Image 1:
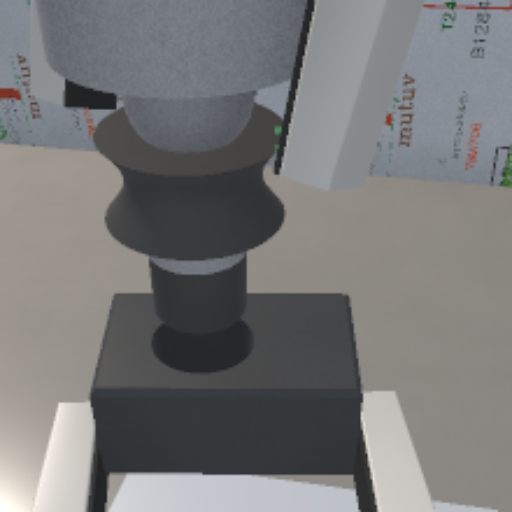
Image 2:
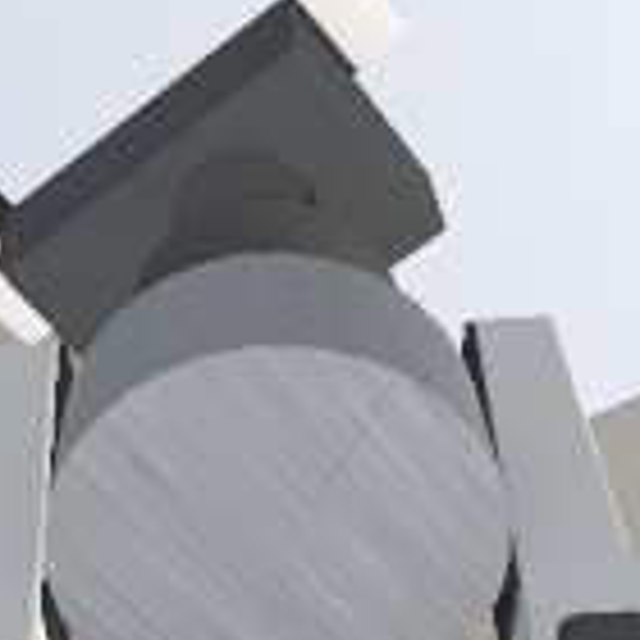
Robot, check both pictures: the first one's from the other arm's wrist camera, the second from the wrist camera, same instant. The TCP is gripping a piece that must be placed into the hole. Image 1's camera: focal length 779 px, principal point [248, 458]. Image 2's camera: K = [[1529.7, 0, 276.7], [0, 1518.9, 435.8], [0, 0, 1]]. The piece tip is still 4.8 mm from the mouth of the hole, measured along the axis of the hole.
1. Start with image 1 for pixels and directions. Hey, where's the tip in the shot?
[200, 307]
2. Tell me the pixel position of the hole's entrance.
[203, 340]
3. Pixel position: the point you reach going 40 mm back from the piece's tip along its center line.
[186, 53]
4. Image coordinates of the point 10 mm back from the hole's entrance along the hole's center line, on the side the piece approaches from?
[200, 290]
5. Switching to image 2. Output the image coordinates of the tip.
[262, 257]
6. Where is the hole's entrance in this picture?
[244, 223]
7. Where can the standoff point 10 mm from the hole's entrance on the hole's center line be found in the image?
[245, 258]
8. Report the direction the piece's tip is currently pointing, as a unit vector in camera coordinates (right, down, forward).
[-0.03, -0.50, 0.86]
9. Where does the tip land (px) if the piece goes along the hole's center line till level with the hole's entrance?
[262, 240]
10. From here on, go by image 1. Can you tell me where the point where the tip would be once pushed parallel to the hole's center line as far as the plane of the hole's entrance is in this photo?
[202, 330]
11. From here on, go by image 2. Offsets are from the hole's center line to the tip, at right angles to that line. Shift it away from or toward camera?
Toward
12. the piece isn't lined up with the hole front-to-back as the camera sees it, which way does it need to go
forward, toward the camera
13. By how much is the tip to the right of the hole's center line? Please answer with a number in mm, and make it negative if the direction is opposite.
1.9
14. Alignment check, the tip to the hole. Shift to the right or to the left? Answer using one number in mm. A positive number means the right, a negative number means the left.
-1.9
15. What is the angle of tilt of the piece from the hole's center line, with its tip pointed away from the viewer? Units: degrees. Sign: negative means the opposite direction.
0
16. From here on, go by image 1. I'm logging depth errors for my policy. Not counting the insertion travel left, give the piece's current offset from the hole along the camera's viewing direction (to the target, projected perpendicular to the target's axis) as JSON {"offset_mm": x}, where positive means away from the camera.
{"offset_mm": 2.9}
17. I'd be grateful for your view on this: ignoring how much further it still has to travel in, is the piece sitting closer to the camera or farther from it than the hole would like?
farther
